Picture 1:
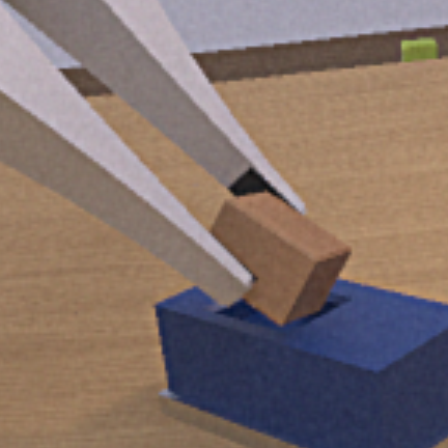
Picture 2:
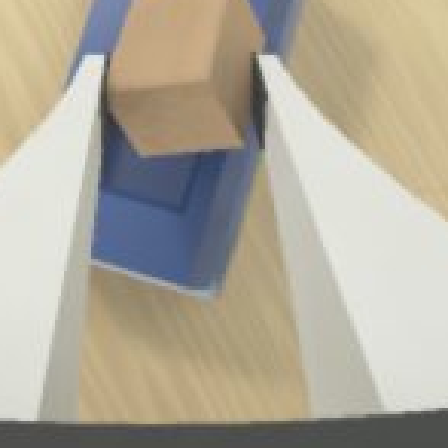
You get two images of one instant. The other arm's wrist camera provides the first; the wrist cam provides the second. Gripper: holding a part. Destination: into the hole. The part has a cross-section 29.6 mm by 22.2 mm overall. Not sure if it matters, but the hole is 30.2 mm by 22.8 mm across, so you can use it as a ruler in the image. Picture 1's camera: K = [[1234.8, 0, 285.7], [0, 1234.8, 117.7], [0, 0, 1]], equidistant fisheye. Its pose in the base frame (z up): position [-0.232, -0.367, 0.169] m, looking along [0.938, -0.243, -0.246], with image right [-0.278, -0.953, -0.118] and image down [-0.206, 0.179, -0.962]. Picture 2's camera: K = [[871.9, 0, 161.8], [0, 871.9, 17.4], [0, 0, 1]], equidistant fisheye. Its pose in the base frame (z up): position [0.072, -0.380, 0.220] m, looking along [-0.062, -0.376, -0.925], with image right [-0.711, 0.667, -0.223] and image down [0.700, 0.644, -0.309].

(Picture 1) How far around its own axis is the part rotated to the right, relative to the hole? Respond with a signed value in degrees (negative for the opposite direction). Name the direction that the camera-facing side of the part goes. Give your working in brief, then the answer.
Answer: Across its leading end, its midline runs from [217, 260] to [297, 318]
Matched to the hole, that would run from [224, 259] to [290, 319]
So it's rolled about 14° to the right
Answer: 14
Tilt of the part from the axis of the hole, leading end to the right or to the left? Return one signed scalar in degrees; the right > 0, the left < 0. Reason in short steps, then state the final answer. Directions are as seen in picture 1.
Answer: Leading end at [256, 289]
20 mm back along its center line: [289, 226]
If it were straight, that would be at [247, 218]
The difference has a component of 41.1 px to the right
At about 3.85 px/mm, that's 41.1 / 3.85 = 10.7 mm
Its back end leans asin(10.7 / 20) = 32° that way, so its leading end points to the left
Answer: -32
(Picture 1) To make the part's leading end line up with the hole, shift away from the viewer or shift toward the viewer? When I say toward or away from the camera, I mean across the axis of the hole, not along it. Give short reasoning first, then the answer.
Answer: Picture 1: leading end at [256, 289], hole at [277, 303]
Picture 2: leading end at [206, 99], hole at [149, 126]
Let g be the gap along the axis, d the offset away from picture 1's camera, and s the offset to the right in picture 1
s ≈ -5.0 mm
In picture 1 it looks 4.6 mm out along the axis: 0.92 g + 0.39 d = 4.6
In picture 2 it looks -11.9 mm across the axis (down is positive): 0.94 d - 0.33 s = -11.9
Solving: g = 11.1 mm, d = -14.4 mm
Answer: away
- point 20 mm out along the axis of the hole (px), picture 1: [268, 237]
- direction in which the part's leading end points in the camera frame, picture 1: [-0.43, 0.86, 0.26]
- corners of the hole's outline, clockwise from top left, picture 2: [122, 51], [217, 74], [178, 205], [82, 177]
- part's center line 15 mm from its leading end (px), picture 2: [179, 49]
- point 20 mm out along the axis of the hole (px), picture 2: [126, 107]
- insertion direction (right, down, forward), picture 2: [0.22, 0.31, 0.92]
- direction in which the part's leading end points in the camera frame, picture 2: [0.40, 0.71, 0.58]
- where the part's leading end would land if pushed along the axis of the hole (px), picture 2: [215, 110]
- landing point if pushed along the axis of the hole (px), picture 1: [261, 326]
